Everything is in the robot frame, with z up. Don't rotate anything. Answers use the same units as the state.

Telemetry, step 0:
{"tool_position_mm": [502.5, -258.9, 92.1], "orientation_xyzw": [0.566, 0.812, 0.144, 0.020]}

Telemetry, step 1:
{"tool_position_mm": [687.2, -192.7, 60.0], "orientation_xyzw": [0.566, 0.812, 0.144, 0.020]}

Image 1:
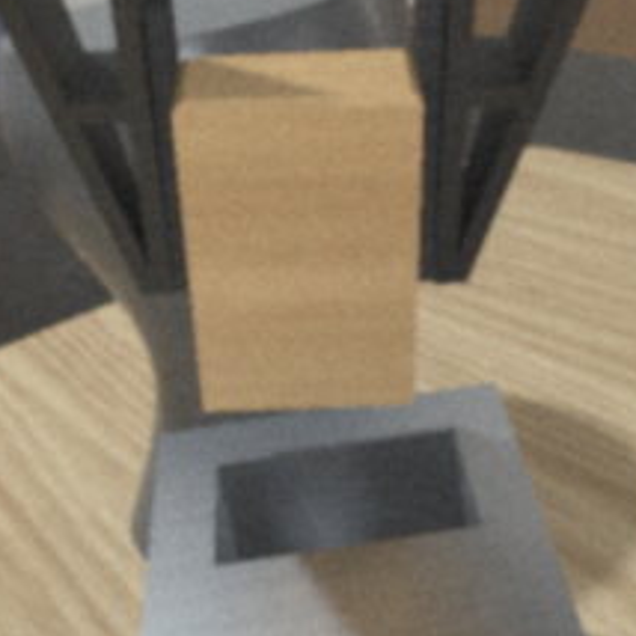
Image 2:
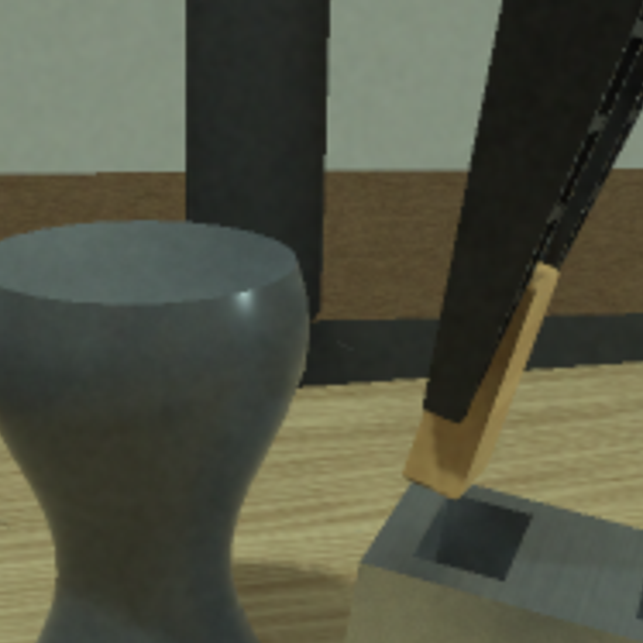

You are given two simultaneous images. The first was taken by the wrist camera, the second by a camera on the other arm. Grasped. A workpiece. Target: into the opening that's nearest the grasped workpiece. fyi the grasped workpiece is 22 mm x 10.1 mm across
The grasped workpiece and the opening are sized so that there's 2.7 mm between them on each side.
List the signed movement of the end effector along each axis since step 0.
[184.7, 66.2, -32.1]
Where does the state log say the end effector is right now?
[687.2, -192.7, 60.0]
